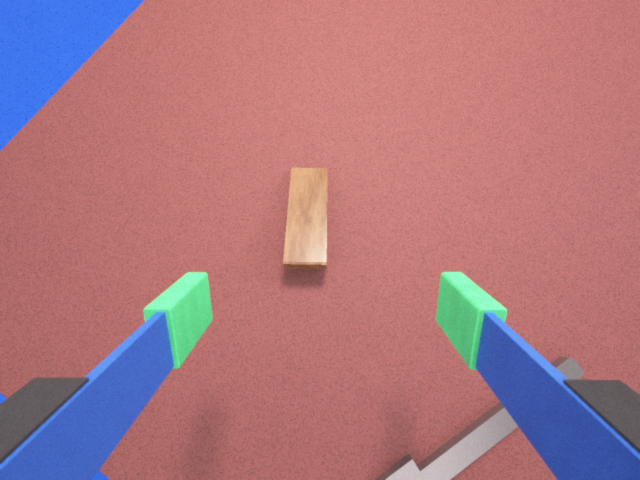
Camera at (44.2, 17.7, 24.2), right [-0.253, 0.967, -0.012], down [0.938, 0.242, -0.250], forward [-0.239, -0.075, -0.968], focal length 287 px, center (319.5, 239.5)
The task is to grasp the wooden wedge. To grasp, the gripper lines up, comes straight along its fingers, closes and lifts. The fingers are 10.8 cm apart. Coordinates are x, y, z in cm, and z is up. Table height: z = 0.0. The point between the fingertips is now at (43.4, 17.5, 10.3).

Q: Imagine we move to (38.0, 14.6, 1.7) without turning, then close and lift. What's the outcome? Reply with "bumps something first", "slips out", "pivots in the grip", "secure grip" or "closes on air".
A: secure grip

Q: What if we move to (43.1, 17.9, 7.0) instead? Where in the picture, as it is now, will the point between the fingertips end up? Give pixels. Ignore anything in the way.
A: (331, 297)

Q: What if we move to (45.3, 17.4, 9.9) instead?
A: (310, 335)

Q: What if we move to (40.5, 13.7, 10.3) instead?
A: (265, 222)

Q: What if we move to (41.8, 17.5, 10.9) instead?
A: (332, 263)

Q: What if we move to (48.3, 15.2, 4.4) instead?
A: (269, 369)

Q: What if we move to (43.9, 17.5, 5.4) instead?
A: (321, 309)

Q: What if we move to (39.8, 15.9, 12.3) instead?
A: (309, 204)
